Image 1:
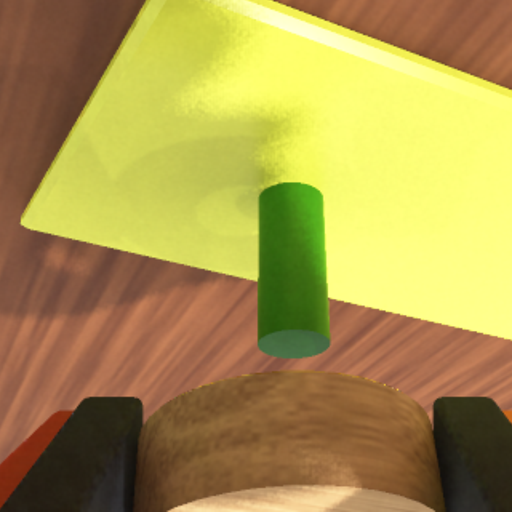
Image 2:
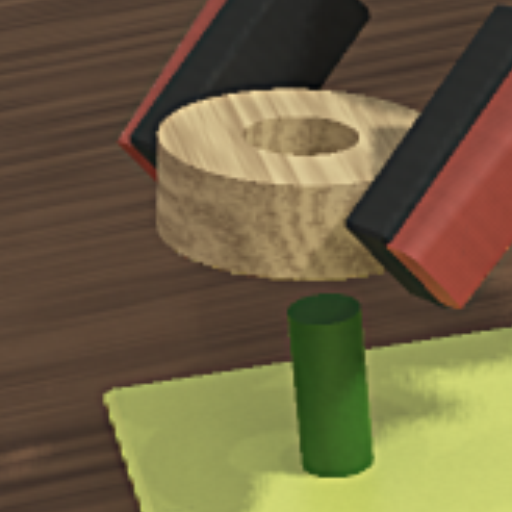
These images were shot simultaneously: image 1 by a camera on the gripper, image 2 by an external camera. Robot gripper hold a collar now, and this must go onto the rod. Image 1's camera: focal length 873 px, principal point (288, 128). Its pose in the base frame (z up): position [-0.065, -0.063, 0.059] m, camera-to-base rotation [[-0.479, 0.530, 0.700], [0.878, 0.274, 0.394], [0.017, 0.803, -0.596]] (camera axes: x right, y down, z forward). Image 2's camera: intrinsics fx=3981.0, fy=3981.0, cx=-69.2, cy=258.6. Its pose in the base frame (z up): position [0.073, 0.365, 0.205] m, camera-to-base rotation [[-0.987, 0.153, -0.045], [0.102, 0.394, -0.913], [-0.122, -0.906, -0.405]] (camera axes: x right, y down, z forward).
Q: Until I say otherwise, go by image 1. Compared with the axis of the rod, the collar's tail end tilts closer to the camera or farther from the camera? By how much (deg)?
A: 7 degrees closer
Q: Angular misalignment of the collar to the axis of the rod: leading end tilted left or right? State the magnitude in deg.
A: 2 degrees left
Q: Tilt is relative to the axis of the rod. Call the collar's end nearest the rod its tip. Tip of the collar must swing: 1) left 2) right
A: 2
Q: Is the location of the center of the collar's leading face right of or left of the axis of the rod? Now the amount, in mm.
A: 1 mm left
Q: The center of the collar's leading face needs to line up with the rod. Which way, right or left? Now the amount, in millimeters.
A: 1 mm right
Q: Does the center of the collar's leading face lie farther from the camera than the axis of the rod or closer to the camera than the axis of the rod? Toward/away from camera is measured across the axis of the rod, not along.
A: farther
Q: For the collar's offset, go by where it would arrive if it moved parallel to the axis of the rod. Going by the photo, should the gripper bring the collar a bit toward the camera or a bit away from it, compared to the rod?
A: A bit toward the camera, 2 mm.
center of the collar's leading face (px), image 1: (285, 440)
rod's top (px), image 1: (294, 344)
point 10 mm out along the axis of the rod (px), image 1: (296, 437)
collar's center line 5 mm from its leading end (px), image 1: (287, 488)
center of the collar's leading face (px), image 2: (298, 229)
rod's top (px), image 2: (324, 309)
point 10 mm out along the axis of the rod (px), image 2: (316, 224)
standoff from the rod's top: 10 mm
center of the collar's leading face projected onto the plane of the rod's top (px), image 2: (305, 311)
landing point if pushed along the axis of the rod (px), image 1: (284, 350)
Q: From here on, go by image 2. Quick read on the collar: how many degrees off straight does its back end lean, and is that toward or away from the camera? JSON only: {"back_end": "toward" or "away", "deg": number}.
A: {"back_end": "away", "deg": 3}
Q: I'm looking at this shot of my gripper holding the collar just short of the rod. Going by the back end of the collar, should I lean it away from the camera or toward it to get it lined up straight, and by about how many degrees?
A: Toward the camera, 3°
